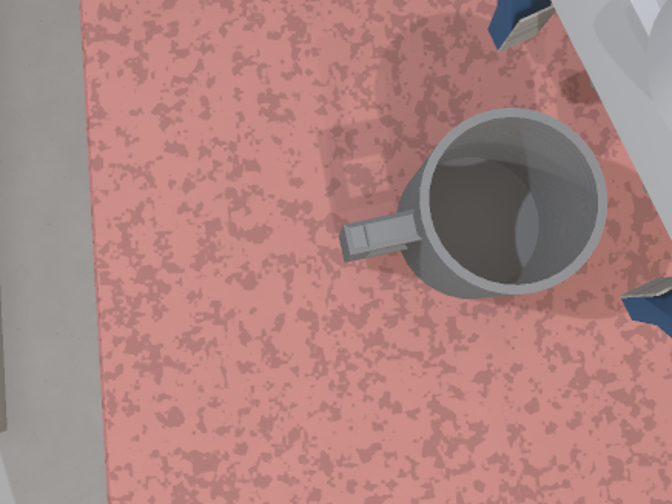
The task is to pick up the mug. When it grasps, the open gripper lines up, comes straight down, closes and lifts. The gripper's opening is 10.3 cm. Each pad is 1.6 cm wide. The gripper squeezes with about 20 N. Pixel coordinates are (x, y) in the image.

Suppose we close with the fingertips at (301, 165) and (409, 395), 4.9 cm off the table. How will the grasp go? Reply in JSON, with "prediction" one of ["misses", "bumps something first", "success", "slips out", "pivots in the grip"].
{"prediction": "success"}
